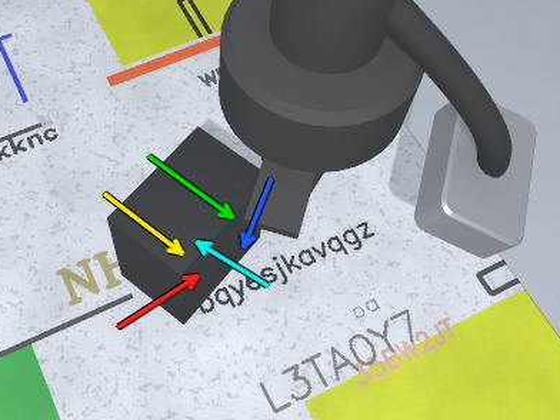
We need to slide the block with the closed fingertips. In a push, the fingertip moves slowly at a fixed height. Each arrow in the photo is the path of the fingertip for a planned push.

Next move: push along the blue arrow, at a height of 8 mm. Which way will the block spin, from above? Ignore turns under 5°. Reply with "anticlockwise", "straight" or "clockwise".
clockwise
